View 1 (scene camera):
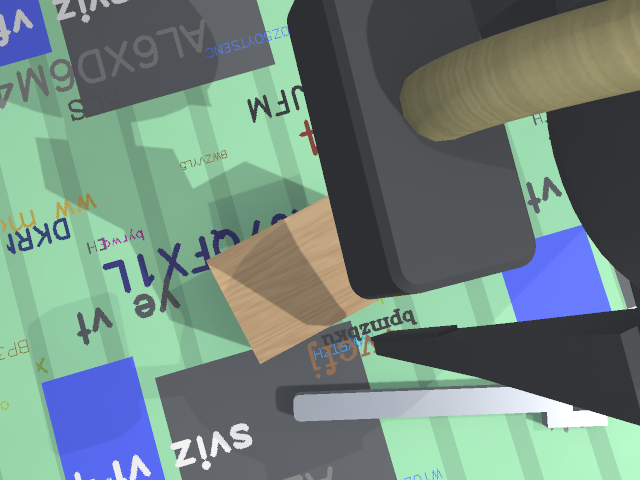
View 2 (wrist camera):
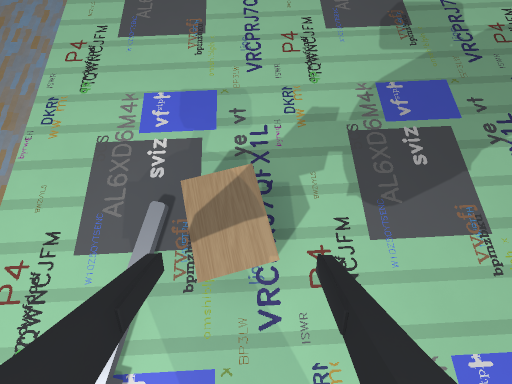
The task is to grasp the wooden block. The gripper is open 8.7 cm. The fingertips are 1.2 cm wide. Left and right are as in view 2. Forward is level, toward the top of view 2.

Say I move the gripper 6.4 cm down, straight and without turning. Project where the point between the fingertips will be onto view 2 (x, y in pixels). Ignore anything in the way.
[245, 260]

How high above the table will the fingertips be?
-0.6 cm

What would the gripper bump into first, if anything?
The table

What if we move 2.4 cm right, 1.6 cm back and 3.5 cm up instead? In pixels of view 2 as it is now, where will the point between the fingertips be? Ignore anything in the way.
[294, 307]
